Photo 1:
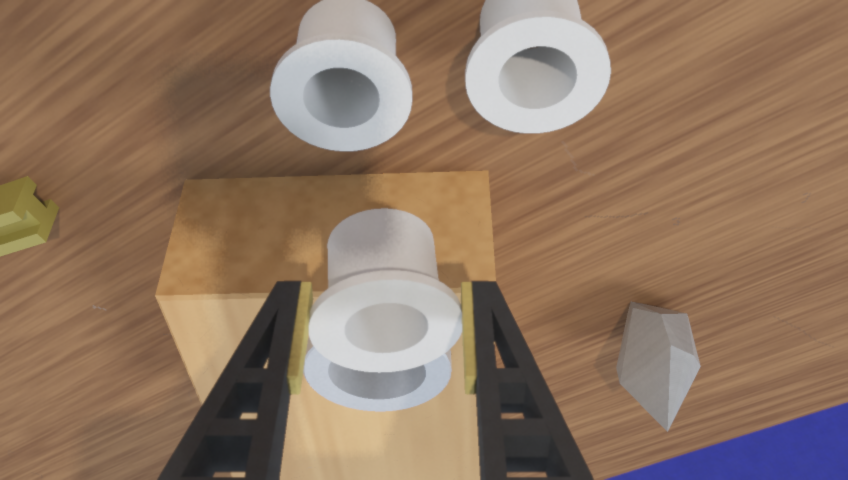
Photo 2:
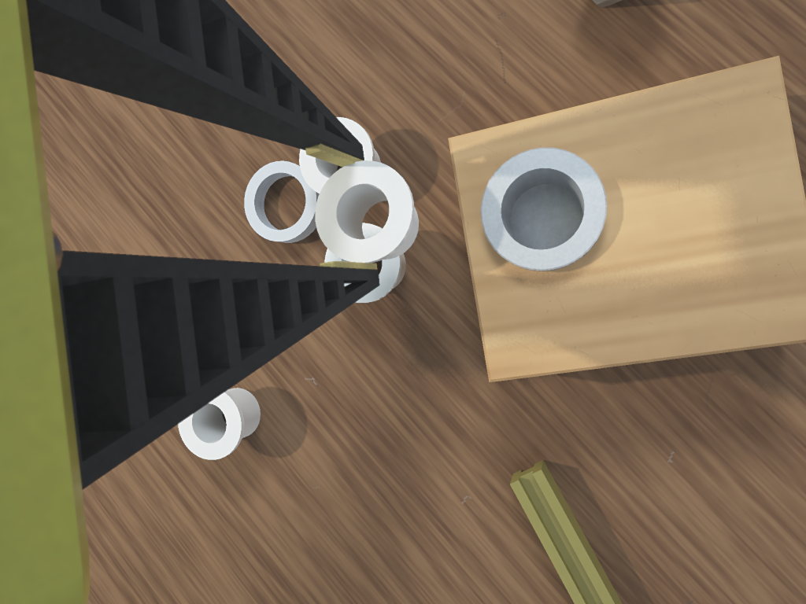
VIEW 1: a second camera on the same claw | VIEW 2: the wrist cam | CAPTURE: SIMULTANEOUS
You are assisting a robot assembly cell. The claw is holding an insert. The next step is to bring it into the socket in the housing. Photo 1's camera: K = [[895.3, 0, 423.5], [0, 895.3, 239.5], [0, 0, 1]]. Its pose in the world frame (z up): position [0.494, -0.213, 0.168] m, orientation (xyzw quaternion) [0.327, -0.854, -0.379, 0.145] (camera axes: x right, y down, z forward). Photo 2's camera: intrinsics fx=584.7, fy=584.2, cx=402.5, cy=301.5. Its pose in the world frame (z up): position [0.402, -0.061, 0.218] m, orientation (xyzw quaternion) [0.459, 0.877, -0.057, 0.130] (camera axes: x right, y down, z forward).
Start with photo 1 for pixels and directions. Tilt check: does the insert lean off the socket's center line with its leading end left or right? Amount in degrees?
left, 5°
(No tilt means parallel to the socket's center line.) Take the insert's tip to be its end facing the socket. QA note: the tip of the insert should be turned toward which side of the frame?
Right
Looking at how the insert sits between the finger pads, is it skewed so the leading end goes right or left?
left
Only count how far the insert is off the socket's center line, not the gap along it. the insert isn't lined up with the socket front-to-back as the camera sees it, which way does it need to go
back, away from the camera
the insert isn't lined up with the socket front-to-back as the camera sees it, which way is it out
forward, toward the camera
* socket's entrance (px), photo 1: (377, 373)
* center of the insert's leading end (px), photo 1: (380, 245)
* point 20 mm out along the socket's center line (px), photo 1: (373, 453)
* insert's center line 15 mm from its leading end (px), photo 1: (385, 308)
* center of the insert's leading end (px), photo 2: (385, 225)
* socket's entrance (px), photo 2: (541, 208)
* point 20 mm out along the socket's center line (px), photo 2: (537, 197)
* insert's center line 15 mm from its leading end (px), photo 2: (368, 214)
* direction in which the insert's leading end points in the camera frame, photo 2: [0.28, 0.06, 0.96]
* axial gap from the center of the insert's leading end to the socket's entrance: 1 mm
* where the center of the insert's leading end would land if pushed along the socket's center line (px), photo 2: (386, 225)
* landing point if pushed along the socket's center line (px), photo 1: (381, 241)
